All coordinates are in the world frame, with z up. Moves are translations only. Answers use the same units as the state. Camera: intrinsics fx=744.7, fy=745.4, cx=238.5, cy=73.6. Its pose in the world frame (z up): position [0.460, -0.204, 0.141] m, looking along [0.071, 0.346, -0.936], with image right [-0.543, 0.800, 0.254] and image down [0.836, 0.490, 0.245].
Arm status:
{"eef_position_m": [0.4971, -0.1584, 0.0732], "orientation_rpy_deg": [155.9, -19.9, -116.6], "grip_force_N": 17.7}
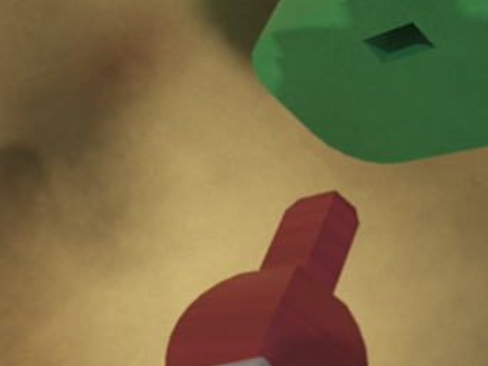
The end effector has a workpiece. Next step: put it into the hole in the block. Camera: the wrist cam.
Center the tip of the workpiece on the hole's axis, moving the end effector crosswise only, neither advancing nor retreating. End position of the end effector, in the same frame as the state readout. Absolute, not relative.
[0.4945, -0.1597, 0.0763]
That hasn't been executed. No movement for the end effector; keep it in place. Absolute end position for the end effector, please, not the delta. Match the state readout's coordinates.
[0.4971, -0.1584, 0.0732]
